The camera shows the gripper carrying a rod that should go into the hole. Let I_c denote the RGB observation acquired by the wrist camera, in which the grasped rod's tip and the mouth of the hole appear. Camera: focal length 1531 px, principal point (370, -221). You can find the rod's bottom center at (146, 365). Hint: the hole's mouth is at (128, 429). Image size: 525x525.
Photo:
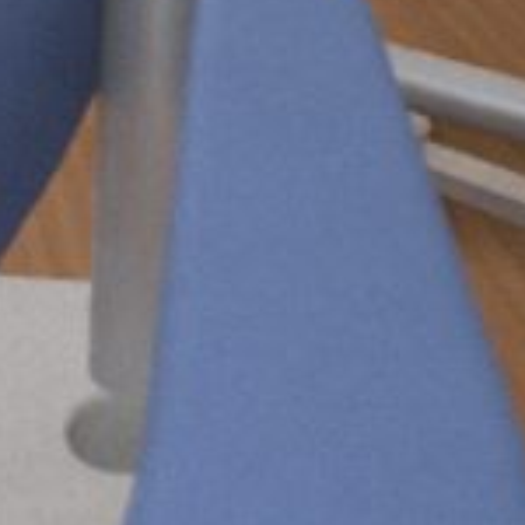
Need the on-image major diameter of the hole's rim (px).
119

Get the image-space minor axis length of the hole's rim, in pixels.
80

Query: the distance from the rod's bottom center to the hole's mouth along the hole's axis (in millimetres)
6.8

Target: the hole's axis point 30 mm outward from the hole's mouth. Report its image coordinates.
(155, 127)

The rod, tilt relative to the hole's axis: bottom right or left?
Right

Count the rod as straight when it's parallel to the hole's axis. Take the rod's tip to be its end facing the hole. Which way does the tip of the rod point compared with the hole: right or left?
Right

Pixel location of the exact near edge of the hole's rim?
(124, 471)

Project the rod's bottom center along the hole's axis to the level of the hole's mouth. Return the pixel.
(140, 430)

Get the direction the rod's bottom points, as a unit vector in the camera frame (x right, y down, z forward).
[-0.07, 0.98, 0.20]

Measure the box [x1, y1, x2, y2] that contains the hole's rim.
[68, 390, 187, 471]

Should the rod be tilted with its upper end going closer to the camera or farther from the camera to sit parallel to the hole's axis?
Closer

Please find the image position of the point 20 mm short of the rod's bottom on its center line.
(155, 154)
